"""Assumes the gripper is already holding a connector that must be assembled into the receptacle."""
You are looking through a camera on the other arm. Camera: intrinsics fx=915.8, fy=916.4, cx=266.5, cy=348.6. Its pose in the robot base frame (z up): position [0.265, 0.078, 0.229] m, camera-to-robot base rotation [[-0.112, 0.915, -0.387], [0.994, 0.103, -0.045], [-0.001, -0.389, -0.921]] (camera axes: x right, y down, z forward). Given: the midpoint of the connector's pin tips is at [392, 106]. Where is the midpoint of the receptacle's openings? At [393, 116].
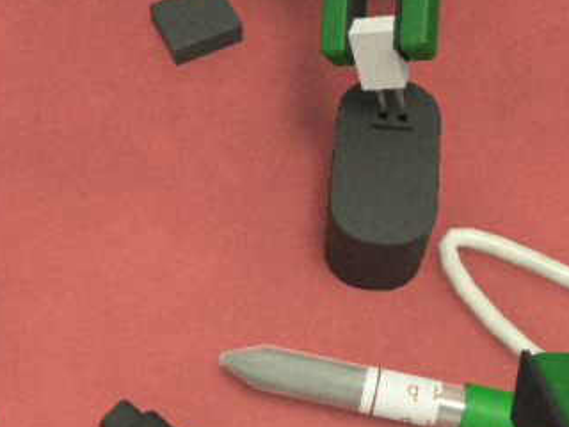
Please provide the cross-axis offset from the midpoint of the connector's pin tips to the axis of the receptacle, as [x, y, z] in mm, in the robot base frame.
[0.3, 0.7, 0.0]
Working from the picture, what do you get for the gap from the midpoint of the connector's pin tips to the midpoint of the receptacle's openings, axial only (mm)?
3.5
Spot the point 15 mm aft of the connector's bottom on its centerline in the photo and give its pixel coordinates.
[380, 58]
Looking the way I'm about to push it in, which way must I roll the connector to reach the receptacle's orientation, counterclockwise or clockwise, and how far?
Counterclockwise, 10°.
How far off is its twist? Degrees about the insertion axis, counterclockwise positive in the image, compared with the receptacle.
-10
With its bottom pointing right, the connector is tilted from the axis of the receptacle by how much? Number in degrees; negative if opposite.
20
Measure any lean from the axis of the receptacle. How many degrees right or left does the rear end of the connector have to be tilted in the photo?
20° right.
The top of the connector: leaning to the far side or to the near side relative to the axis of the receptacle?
far side
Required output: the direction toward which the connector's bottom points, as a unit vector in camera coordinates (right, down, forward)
[0.29, 0.61, 0.74]
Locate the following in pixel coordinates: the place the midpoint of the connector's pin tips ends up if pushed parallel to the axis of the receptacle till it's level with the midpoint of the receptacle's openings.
[390, 114]
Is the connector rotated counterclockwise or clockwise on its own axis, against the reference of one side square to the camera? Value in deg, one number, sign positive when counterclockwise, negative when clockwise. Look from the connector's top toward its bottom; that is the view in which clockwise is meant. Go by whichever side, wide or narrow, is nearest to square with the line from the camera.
-21
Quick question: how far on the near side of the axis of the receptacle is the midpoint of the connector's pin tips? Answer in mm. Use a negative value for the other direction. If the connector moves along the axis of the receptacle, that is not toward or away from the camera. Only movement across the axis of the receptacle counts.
-0.2
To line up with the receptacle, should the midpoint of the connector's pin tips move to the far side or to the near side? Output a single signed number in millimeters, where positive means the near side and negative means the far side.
0.2
